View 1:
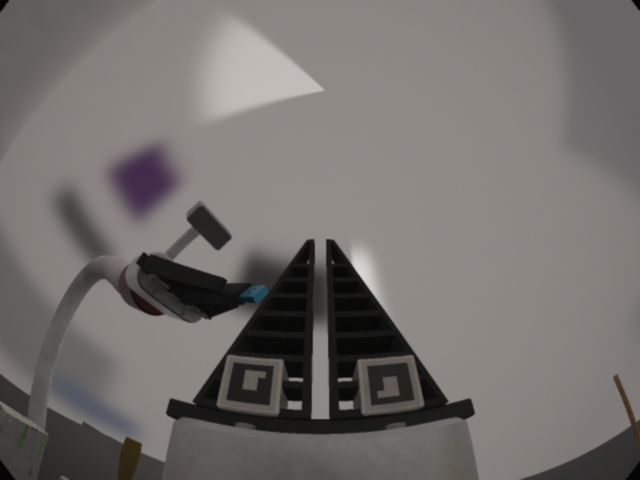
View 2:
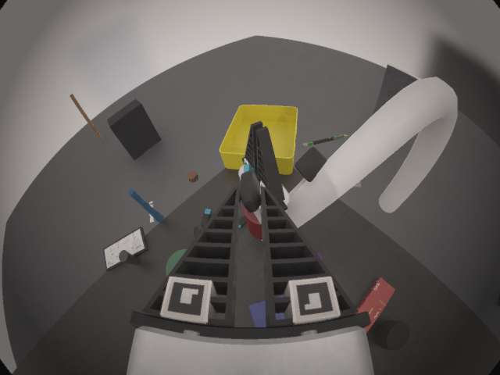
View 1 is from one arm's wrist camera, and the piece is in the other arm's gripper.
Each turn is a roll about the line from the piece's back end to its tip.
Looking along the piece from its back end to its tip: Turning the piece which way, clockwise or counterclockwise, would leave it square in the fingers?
clockwise
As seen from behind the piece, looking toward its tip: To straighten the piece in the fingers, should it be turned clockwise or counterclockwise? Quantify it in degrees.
27 degrees clockwise
